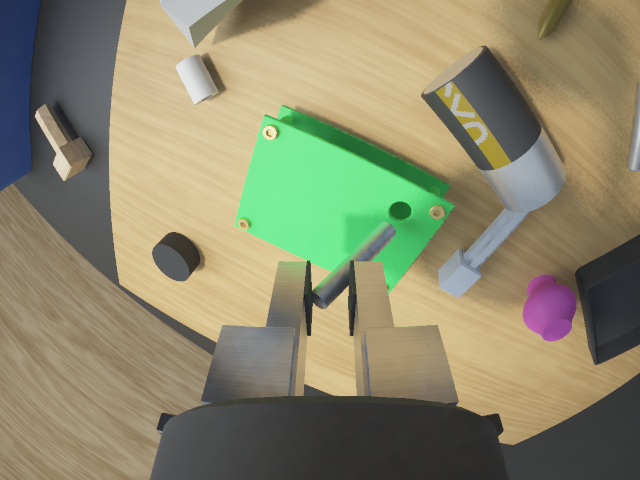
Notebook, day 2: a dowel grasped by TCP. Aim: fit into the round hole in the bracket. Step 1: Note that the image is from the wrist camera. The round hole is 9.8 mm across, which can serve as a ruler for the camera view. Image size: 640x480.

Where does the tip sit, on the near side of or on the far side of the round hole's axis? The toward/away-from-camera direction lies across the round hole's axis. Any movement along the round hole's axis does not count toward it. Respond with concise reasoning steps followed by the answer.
Tip at (389, 228), round hole at (400, 212)
Gap along the axis ≈ 7.1 mm
Pushed straight in, it lands at (390, 219)
Its miss has a component of 8.7 px to the far side
Scale that way ≈ 1.99 px/mm
Offset = 8.7 / 1.99 = 4.4 mm
Final answer: far side
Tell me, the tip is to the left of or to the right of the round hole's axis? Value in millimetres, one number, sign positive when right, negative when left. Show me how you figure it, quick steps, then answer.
Tip at (389, 228), round hole at (400, 212)
Gap along the axis ≈ 7.1 mm
Pushed straight in, it lands at (390, 219)
Its miss has a component of 9.6 px left
Scale that way ≈ 2.29 px/mm
Offset = 9.6 / 2.29 = 4.2 mm
Final answer: -4.2
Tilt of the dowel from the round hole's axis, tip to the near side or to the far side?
near side
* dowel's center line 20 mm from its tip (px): (360, 258)
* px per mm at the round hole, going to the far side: 2.0
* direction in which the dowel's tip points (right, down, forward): [0.65, -0.58, 0.49]
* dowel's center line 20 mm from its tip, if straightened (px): (385, 257)
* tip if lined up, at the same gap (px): (399, 220)
